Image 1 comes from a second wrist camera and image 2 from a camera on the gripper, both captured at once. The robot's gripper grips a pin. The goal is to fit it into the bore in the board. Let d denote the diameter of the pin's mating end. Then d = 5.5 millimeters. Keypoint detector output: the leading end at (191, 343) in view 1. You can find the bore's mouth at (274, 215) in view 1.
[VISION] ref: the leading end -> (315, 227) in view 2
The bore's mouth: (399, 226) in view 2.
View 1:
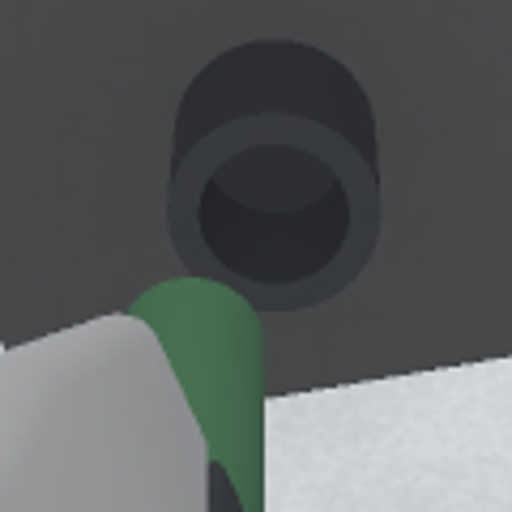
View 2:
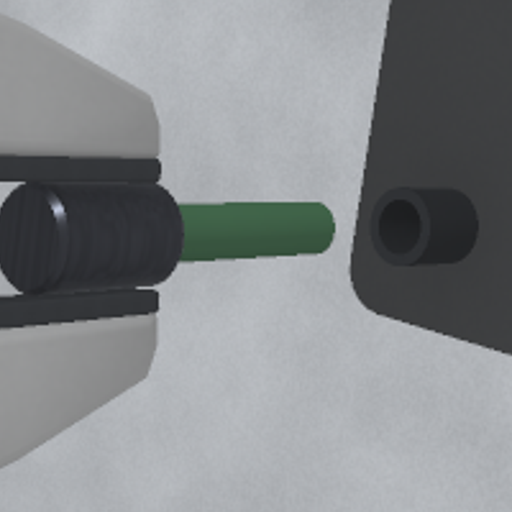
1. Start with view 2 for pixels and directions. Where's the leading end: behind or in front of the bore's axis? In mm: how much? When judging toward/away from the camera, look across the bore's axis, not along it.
3 mm behind
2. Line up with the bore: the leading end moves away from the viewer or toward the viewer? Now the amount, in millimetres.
3 mm toward
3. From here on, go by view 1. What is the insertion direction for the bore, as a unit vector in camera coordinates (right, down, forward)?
[-0.02, -0.59, 0.81]
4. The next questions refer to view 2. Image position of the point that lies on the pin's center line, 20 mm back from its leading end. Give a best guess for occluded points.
(142, 234)
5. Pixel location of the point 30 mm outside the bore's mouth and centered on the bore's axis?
(153, 231)
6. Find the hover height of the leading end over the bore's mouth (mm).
9
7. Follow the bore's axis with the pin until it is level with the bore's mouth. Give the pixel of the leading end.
(376, 226)
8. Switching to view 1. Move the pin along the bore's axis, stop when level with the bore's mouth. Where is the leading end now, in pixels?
(198, 244)
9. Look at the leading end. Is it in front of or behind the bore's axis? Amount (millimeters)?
1 mm behind
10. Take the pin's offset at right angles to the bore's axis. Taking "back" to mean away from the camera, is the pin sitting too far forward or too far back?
too far back
